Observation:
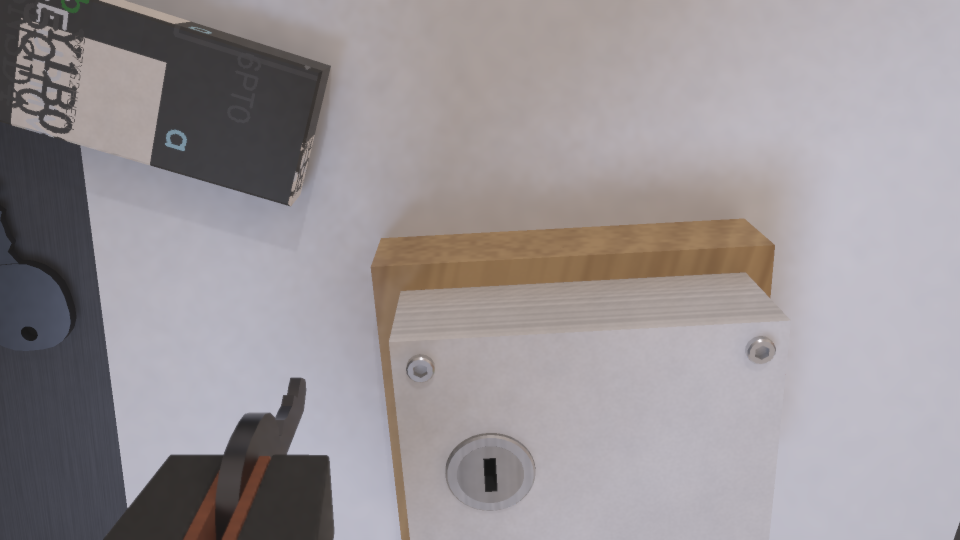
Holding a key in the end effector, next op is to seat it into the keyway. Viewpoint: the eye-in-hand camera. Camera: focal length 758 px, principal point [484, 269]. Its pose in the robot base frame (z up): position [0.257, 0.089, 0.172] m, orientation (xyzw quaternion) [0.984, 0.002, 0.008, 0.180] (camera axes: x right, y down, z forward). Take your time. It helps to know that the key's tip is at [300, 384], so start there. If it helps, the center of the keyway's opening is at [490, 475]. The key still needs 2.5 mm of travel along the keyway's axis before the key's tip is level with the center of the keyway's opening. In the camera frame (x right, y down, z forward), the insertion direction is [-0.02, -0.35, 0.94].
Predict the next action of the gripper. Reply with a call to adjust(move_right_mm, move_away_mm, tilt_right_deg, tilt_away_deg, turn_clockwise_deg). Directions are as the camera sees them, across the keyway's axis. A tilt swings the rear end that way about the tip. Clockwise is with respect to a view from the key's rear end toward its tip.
adjust(38.4, 15.5, 0, 0, -4)
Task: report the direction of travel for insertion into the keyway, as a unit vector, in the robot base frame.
[0.00, 0.00, -1.00]
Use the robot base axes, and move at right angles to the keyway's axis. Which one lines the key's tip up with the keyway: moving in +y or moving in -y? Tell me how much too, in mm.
-y, 21.8 mm
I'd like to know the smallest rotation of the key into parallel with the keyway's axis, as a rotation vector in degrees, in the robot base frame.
[0, 0, 0]
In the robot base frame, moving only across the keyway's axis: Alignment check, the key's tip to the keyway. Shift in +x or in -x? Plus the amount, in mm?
+x, 35.2 mm
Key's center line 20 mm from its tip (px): [274, 446]
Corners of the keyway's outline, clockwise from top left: [483, 458], [495, 457], [497, 491], [485, 491]
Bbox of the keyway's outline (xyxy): [483, 457, 497, 491]
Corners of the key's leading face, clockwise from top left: [294, 379], [305, 379], [306, 389], [295, 389]
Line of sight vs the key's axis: 31.7°
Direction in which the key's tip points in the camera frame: [-0.02, -0.35, 0.94]
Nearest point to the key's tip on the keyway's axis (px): [490, 482]
